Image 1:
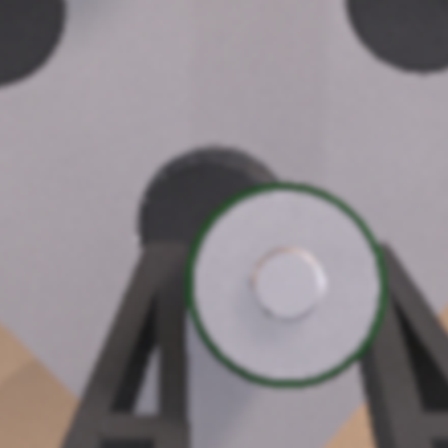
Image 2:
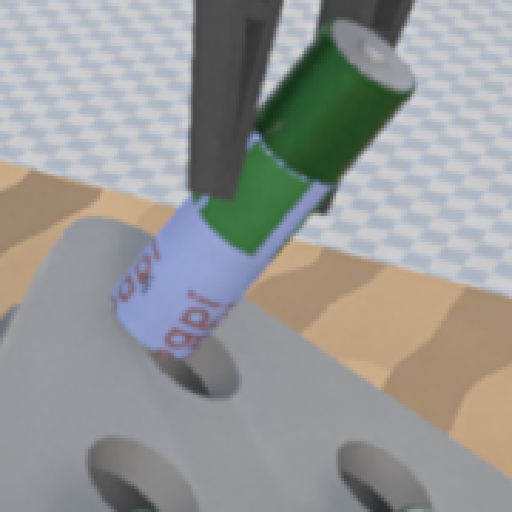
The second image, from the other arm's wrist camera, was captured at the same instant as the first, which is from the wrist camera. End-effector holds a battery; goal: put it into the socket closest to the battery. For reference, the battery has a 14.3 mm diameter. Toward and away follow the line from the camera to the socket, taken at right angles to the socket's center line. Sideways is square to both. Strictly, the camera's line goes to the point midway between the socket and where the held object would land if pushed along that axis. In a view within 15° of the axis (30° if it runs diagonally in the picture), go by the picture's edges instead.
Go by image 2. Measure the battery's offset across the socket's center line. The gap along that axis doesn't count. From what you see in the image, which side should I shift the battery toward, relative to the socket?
The right
